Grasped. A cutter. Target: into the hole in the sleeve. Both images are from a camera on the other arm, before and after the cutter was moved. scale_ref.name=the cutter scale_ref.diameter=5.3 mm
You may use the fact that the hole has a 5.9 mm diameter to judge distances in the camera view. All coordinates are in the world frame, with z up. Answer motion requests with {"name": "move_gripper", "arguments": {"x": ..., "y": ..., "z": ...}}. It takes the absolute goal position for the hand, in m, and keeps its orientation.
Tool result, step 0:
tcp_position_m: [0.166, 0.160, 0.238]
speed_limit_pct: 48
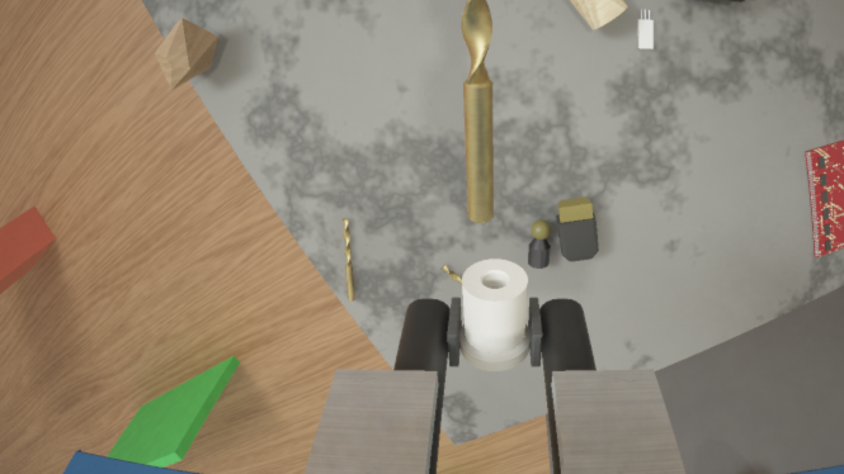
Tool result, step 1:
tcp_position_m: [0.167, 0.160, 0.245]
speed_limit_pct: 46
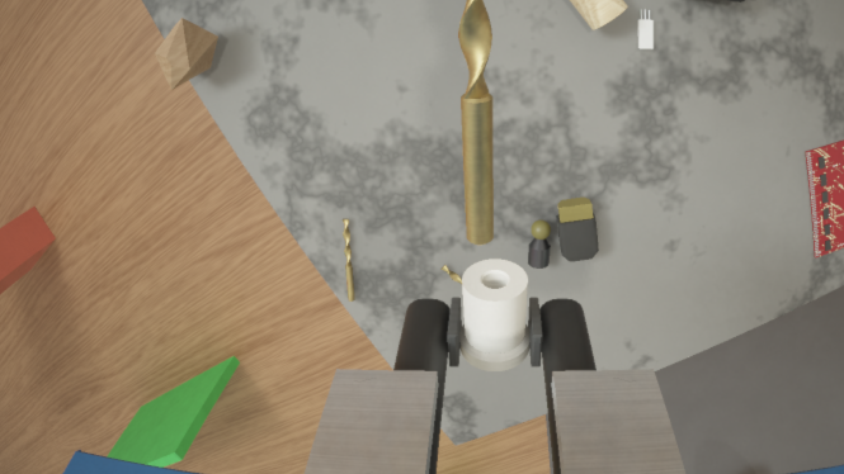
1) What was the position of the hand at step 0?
[0.166, 0.160, 0.238]
